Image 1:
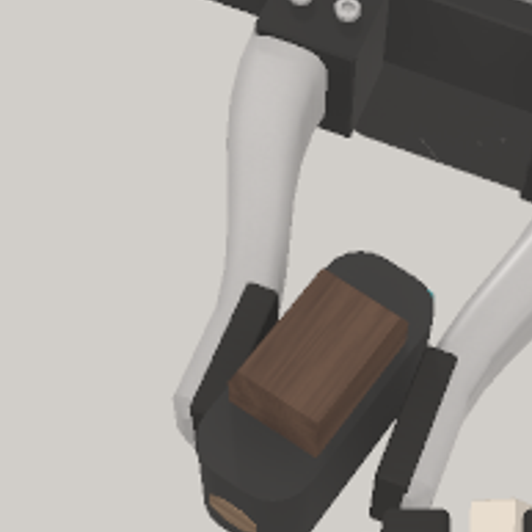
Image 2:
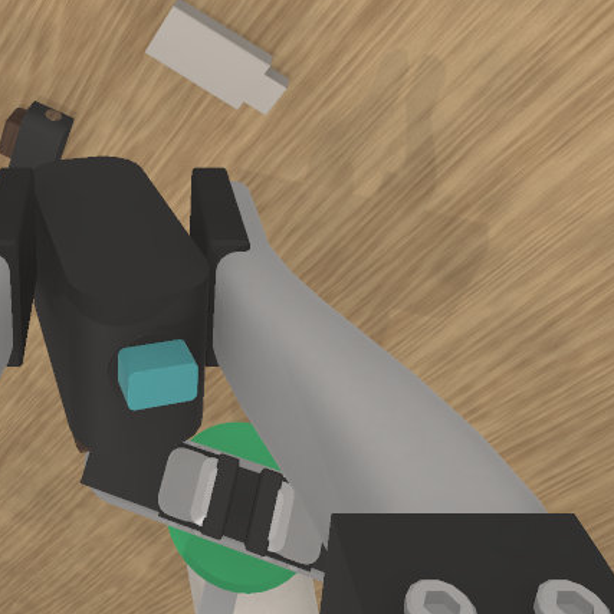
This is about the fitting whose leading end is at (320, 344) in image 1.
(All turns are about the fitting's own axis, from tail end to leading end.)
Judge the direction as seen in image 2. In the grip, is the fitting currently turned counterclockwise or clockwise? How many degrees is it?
14° counterclockwise
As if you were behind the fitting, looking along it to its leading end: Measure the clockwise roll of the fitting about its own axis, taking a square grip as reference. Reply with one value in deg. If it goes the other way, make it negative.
-14
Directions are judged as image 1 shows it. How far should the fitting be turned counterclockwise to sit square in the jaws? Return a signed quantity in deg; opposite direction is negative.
14
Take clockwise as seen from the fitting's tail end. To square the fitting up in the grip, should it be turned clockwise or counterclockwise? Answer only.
clockwise
